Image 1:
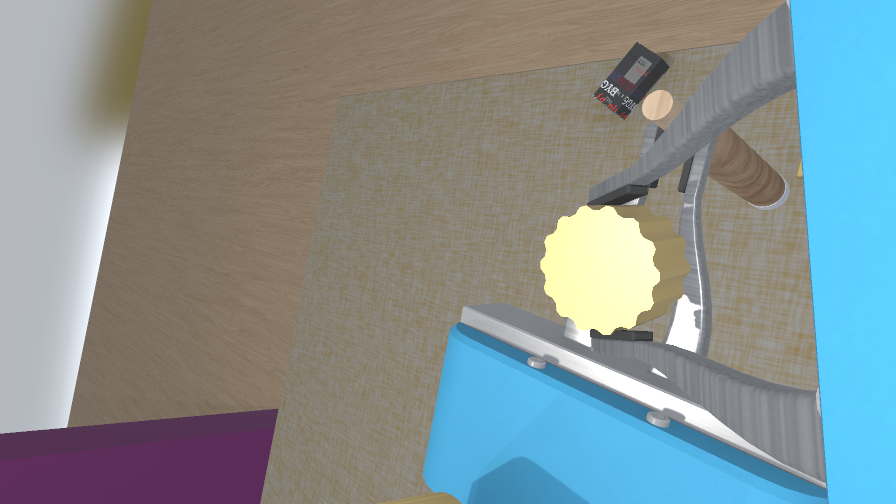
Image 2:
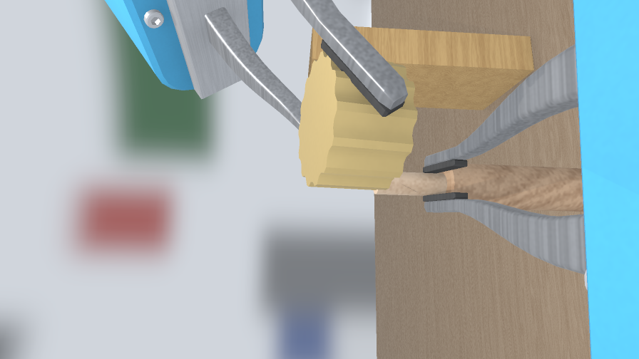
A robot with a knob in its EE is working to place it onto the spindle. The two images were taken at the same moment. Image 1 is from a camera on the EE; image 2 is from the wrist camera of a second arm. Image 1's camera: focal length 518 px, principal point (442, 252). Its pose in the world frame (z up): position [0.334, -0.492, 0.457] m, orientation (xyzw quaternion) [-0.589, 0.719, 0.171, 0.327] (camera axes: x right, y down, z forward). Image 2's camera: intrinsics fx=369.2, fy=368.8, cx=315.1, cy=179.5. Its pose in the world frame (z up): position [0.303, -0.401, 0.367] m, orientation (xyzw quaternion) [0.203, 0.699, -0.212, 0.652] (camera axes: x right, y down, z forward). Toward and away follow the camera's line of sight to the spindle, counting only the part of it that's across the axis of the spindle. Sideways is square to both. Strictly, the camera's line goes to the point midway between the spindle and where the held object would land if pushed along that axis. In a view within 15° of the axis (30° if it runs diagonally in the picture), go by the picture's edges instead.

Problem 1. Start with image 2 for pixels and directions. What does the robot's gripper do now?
Swing the knob's back end 10 deg further from the camera, pivoting on its leading end. Move the knob 13 mm toward the bottom of the picture and 34 mm further from the camera. Then push it straight on.
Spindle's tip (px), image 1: (657, 105)
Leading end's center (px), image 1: (628, 263)
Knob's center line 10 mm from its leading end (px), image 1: (605, 268)
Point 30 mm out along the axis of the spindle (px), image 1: (595, 56)
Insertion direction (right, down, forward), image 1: [0.68, 0.09, 0.72]
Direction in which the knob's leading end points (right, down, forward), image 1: [0.71, -0.08, 0.70]
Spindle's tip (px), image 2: (375, 182)
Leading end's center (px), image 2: (382, 127)
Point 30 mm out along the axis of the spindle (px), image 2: (274, 179)
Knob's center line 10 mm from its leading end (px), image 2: (335, 122)
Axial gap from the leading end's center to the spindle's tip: 9 mm
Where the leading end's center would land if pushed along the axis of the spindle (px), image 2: (424, 130)
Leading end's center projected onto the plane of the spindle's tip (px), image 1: (644, 266)
